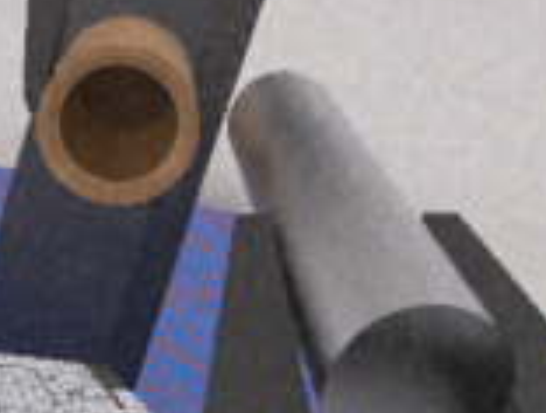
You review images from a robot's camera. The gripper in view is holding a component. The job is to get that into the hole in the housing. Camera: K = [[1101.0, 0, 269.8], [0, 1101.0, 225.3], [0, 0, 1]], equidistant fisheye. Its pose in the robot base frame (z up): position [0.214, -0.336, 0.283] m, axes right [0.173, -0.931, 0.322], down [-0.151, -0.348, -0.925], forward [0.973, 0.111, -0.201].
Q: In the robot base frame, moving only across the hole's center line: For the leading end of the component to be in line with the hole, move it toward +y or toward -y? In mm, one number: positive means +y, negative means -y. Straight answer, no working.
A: 25.2
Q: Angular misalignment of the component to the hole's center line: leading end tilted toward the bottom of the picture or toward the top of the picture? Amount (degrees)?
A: 4° up
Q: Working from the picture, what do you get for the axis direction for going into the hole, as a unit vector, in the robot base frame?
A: [0.95, 0.30, 0.05]
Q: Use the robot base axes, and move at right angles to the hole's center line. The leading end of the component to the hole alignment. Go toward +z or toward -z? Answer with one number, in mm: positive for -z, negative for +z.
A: 9.7
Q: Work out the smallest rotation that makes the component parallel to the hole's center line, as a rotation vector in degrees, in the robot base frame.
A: [-1, 3, -3]
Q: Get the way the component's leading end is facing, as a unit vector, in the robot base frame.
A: [0.93, 0.35, 0.11]
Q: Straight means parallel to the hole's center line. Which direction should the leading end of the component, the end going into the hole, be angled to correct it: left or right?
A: right
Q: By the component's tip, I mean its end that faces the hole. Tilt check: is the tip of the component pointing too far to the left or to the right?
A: left
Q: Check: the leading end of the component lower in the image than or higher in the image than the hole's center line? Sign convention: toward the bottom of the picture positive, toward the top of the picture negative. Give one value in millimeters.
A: -0.5
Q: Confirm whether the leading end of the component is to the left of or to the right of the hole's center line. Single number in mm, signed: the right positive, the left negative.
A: 28.0
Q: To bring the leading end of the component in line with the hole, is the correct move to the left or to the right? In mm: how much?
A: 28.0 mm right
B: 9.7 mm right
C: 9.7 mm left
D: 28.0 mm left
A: D
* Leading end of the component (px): (282, 124)
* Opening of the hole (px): (118, 126)
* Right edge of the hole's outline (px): (178, 124)
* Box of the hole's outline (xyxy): [58, 66, 178, 184]
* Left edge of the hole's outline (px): (57, 127)
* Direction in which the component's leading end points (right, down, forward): [-0.13, -0.36, 0.92]
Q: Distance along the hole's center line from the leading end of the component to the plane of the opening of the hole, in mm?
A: Can't tell exactly from nearly end-on: roughly 0 to 16 mm. A look from the side would help.
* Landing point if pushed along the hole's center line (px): (279, 119)
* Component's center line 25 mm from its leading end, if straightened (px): (301, 159)
